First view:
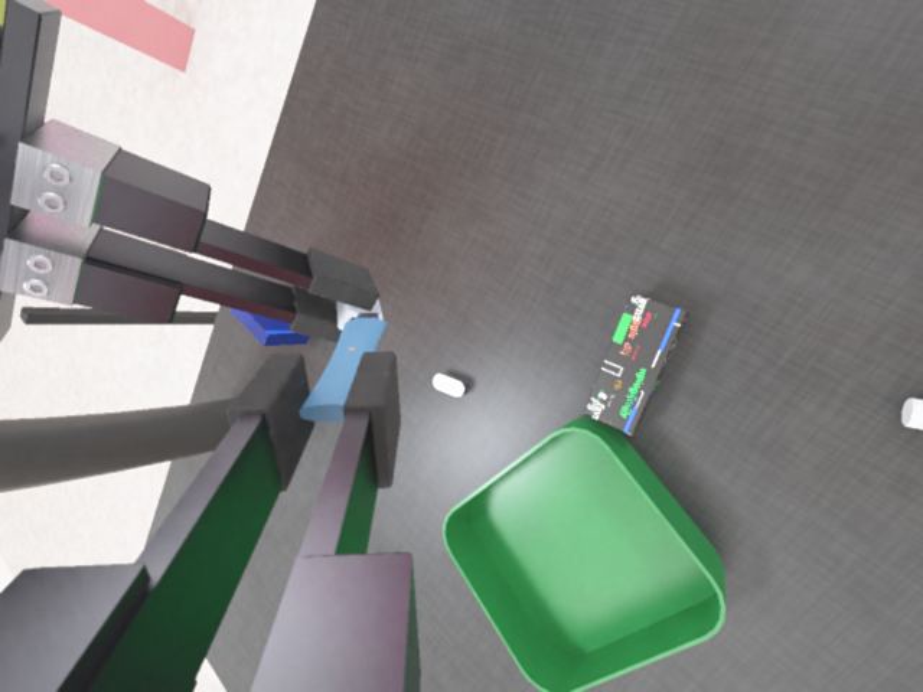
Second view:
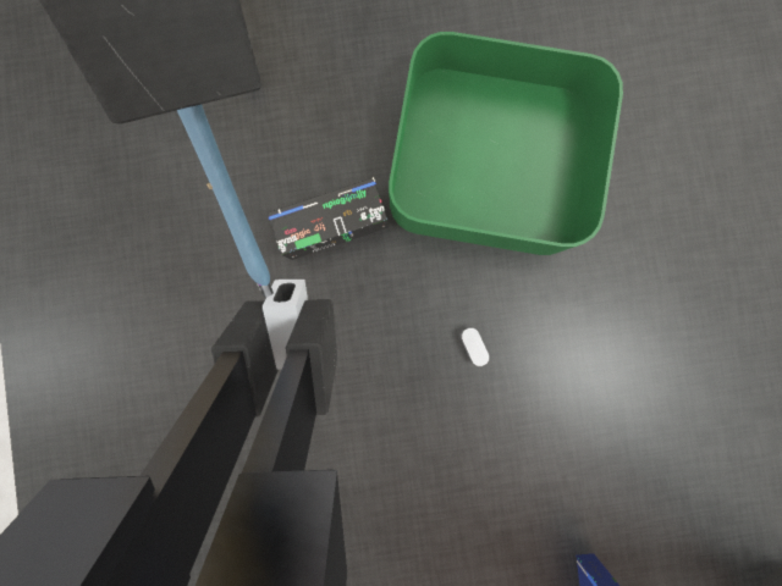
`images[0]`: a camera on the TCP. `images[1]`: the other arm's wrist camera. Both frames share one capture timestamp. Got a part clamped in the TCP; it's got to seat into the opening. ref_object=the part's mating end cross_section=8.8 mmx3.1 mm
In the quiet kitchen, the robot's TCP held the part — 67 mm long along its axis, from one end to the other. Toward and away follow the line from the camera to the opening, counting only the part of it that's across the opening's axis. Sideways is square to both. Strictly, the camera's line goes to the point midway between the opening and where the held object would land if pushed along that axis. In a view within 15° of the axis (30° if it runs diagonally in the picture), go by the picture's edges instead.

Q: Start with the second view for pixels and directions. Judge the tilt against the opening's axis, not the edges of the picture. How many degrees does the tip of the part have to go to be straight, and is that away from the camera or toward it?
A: 15°, toward the camera

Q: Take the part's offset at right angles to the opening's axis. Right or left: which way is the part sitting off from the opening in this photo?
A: left

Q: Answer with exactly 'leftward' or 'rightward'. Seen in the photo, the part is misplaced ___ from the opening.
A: leftward

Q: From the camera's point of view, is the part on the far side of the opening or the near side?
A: The far side

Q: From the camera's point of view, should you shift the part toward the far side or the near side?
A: The near side

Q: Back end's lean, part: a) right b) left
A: b

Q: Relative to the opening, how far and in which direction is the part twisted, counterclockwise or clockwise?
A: It's twisted 31° counterclockwise.

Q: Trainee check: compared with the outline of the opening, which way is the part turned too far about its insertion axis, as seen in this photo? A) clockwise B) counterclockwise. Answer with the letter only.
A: B
